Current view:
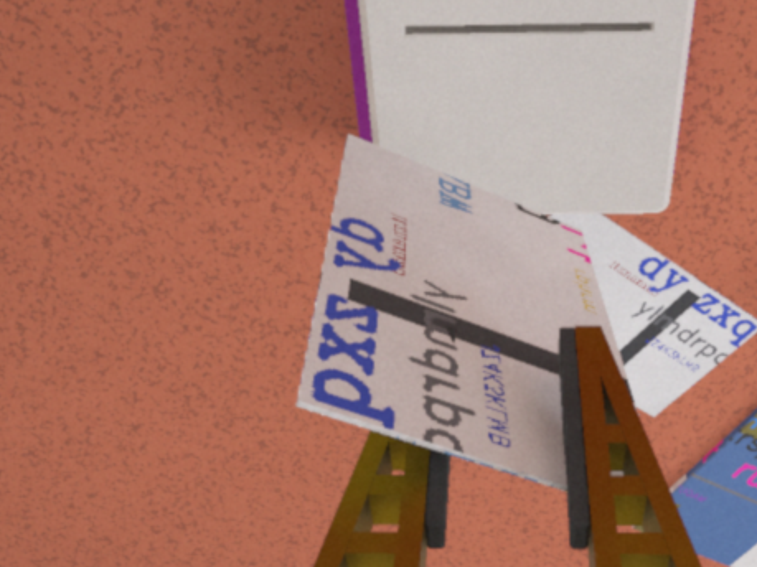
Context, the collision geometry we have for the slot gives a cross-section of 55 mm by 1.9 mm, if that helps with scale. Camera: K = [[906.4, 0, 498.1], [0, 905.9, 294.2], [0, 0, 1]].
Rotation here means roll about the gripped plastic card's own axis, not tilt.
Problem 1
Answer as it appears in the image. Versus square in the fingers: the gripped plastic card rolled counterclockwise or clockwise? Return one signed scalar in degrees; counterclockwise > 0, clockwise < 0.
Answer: -26
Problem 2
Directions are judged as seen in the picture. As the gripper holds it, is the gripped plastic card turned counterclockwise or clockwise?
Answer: Clockwise
